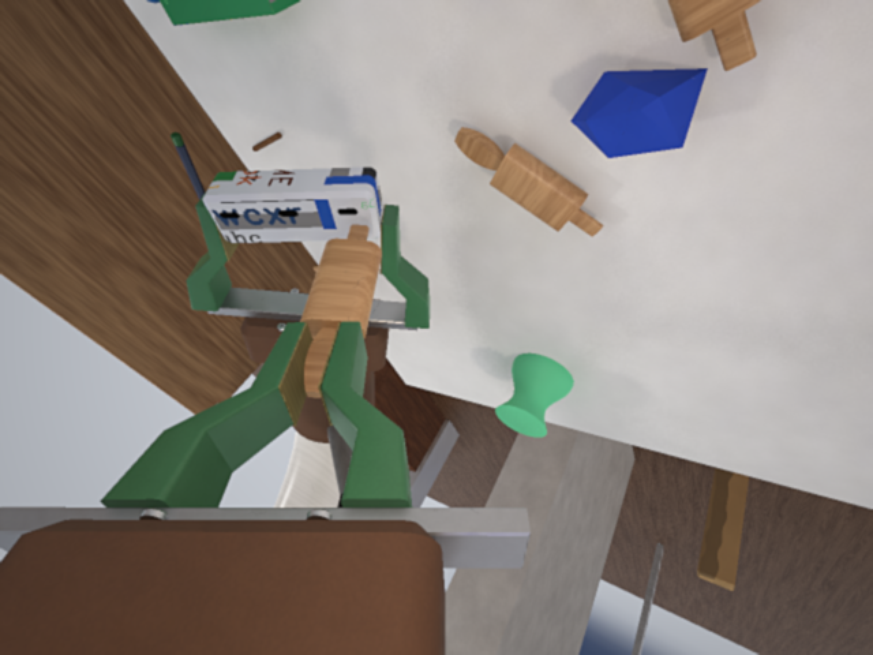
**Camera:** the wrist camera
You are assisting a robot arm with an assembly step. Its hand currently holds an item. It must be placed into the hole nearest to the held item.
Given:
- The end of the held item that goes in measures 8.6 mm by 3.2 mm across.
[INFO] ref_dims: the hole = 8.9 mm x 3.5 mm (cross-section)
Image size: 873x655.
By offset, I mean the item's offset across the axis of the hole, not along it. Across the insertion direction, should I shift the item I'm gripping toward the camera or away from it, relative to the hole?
I should shift it toward the camera.
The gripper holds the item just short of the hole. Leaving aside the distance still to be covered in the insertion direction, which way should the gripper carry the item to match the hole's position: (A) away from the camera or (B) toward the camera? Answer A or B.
B
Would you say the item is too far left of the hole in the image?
No
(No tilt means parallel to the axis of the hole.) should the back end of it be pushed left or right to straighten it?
right
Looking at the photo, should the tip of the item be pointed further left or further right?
It should be pointed further left.
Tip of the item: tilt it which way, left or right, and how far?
2.7° to the left
